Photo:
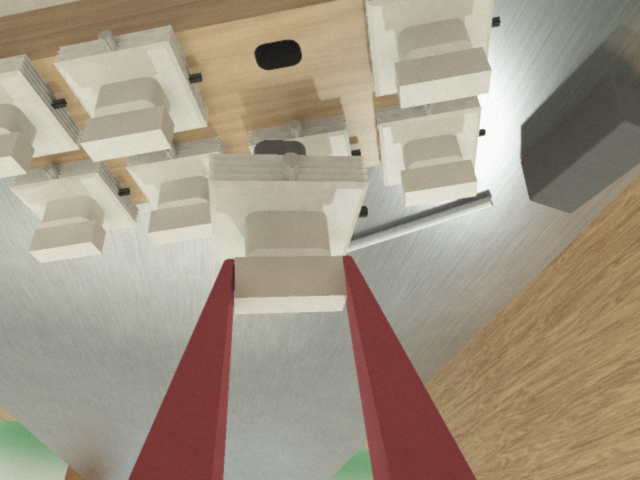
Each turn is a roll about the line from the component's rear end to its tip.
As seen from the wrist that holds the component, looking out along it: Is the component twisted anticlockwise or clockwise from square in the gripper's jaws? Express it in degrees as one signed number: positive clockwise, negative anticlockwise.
5
